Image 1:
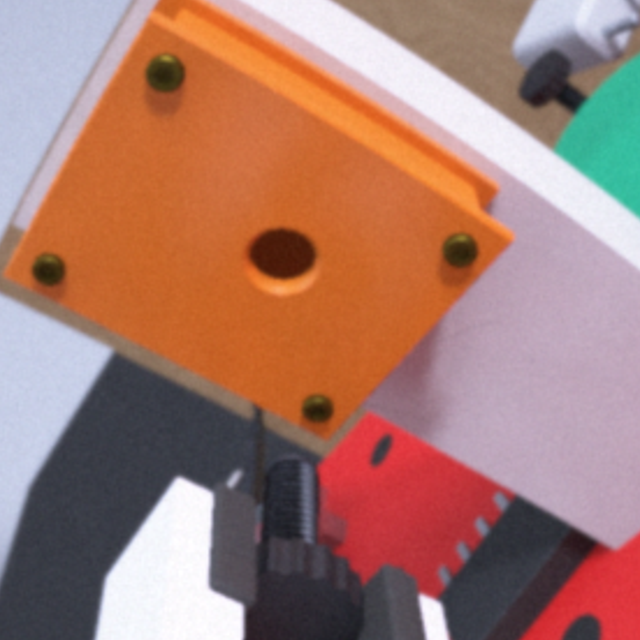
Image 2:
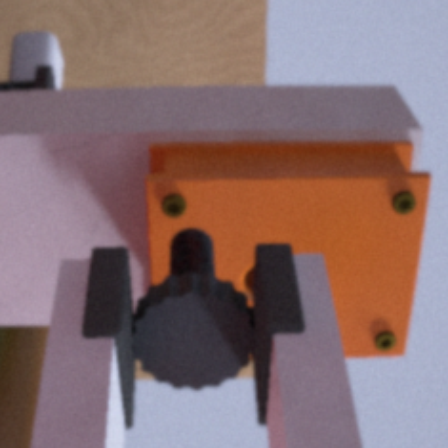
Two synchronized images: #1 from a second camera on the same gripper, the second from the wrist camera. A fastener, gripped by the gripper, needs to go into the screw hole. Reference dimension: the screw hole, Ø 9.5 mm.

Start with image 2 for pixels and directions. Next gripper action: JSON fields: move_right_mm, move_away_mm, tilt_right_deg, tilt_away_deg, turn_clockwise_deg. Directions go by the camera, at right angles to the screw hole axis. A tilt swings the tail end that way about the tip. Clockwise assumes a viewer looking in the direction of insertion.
{"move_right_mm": 13.8, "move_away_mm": 20.7, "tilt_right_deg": -1, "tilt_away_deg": -2, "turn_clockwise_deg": 0}
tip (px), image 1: (292, 474)
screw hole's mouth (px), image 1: (282, 261)
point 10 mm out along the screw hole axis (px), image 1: (278, 300)
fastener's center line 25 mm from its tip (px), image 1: (285, 609)
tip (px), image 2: (191, 245)
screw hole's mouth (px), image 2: (266, 282)
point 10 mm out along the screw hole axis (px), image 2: (269, 310)
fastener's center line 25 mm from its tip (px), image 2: (193, 334)
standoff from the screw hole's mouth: 17 mm
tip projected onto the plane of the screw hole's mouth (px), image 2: (191, 200)
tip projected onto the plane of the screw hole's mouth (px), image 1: (296, 399)
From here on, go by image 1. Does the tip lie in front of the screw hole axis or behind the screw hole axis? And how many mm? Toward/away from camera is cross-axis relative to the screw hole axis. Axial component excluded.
behind, 25 mm
